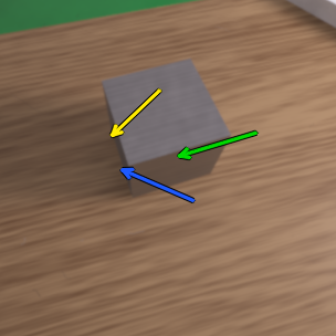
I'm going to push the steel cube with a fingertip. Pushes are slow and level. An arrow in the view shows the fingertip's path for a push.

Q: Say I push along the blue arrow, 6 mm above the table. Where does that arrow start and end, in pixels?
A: From [193, 200] to [122, 170]

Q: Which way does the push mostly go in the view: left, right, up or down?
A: left

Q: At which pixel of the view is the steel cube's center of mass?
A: [160, 130]

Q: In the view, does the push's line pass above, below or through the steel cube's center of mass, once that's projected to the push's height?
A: Below it

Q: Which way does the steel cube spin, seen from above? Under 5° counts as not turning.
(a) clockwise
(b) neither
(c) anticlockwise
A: a
